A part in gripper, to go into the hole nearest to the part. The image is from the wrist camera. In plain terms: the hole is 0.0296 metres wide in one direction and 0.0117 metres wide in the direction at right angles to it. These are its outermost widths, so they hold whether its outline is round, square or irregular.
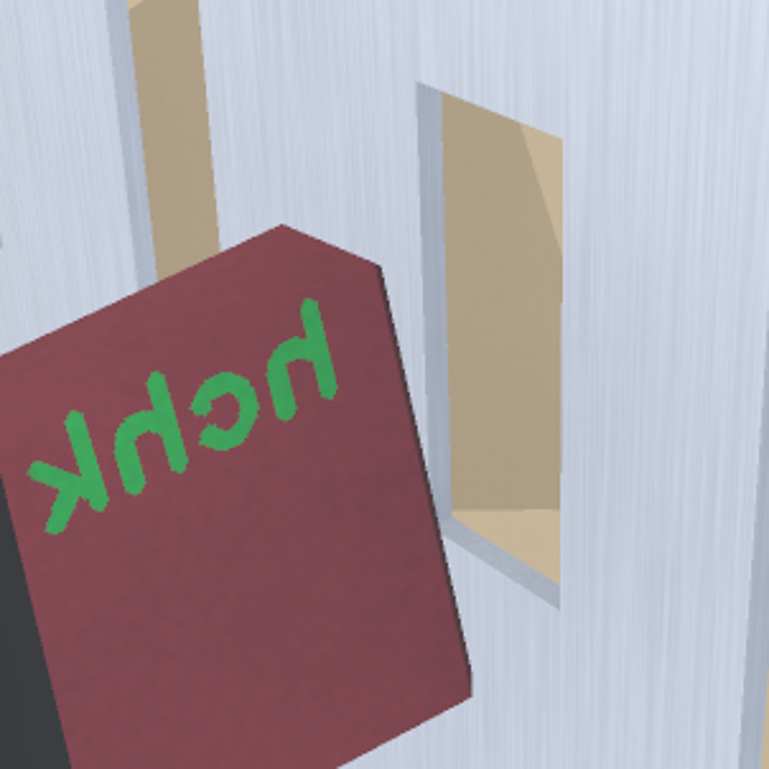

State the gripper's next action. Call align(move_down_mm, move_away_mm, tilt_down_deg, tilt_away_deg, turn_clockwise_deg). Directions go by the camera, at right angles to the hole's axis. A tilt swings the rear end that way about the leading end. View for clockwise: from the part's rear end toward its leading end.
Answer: align(-3.2, 2.2, -3, -7, 7)

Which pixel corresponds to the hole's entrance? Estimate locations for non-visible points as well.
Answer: (489, 353)

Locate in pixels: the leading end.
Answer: (390, 459)

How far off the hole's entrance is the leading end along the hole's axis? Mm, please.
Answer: 10 mm

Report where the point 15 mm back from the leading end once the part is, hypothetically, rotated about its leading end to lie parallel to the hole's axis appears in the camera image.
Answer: (157, 562)

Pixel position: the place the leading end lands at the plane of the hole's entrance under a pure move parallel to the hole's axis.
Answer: (534, 395)
